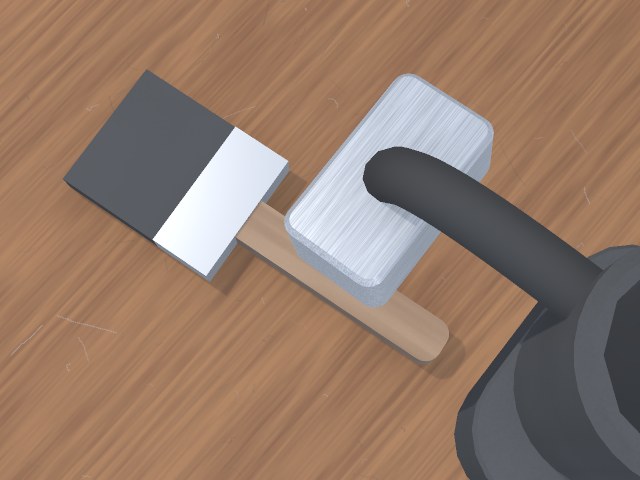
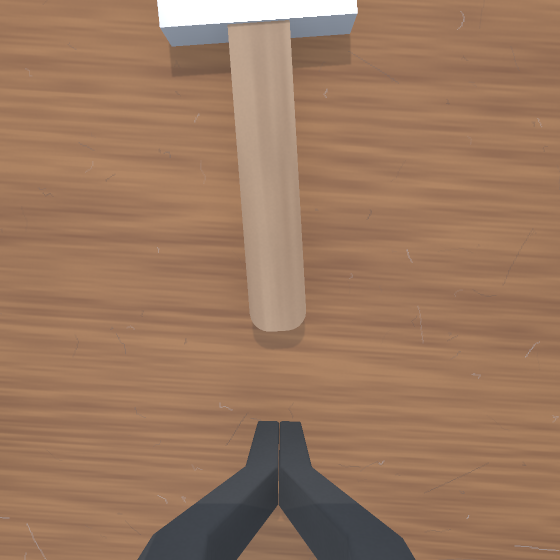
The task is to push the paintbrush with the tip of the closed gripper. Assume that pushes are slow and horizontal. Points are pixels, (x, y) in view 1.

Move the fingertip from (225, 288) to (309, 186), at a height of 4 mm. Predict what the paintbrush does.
It slides, and turns counterclockwise by about 30° (seen from above).
